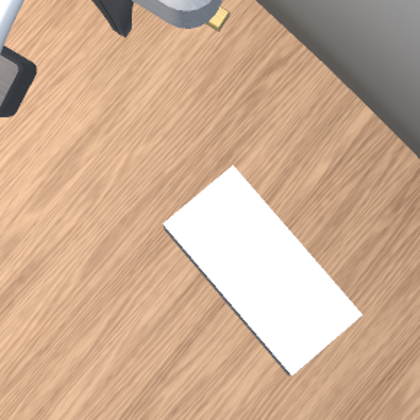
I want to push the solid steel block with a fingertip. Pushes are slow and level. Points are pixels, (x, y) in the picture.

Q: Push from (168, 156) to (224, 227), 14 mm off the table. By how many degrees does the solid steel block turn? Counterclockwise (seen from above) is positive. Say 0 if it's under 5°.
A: 0
